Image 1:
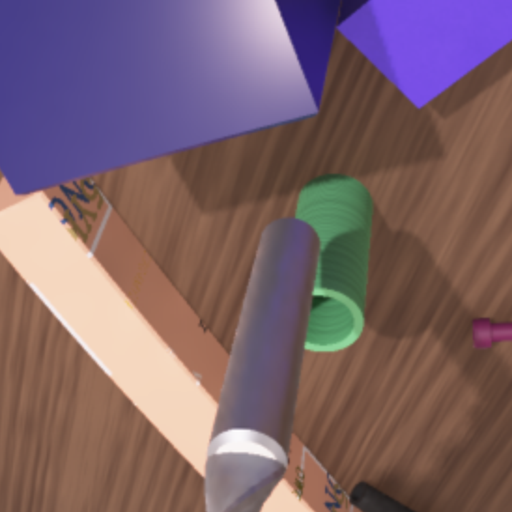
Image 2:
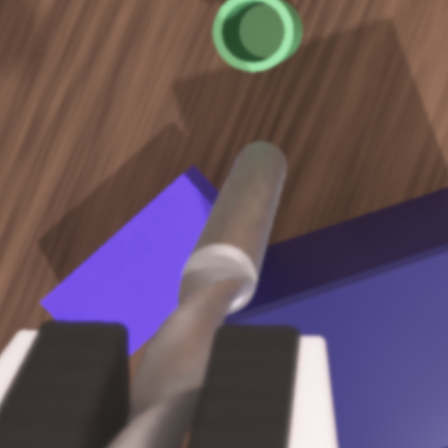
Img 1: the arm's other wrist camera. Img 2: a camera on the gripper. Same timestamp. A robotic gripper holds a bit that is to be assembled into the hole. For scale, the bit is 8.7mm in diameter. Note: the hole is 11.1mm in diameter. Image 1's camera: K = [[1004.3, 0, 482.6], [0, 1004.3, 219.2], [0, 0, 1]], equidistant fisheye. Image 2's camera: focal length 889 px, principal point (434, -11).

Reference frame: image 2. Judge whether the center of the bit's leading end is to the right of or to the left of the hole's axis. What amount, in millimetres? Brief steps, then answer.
Leading end at (261, 165), hole at (253, 31)
Gap along the axis ≈ 7.6 mm
Pushed straight in, it lands at (265, 158)
Its miss has a component of 13.3 px to the right
Scale that way ≈ 5.72 px/mm
Offset = 13.3 / 5.72 = 2.3 mm
Final answer: 2.3 mm right
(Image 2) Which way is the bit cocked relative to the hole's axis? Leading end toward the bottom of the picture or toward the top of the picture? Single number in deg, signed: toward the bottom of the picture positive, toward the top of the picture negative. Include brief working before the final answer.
Leading end at (261, 165)
50 mm back along its center line: (213, 295)
If it were straight, that would be at (218, 234)
The difference has a component of 62.2 px toward the bottom of the picture
At about 8.97 px/mm, that's 62.2 / 8.97 = 6.9 mm
Its tail end leans asin(6.9 / 50) = 8° that way, so its leading end points toward the top of the picture
Final answer: -8
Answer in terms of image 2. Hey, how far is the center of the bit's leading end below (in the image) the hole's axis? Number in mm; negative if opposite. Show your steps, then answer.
Leading end at (261, 165), hole at (253, 31)
Gap along the axis ≈ 7.6 mm
Pushed straight in, it lands at (265, 158)
Its miss has a component of 127.1 px toward the bottom of the picture
Scale that way ≈ 5.66 px/mm
Offset = 127.1 / 5.66 = 22.5 mm
Final answer: +22.5
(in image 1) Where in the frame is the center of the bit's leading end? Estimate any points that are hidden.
(291, 241)
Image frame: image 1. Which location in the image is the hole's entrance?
(320, 320)
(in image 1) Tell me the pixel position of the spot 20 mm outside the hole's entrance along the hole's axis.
(309, 412)
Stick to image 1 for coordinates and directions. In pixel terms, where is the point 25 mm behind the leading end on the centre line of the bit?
(269, 344)
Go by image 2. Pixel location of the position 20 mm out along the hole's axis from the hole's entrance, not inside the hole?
(239, 32)
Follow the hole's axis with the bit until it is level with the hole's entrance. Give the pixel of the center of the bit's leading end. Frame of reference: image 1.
(296, 209)
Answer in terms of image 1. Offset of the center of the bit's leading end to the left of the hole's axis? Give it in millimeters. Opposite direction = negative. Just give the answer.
+6.2
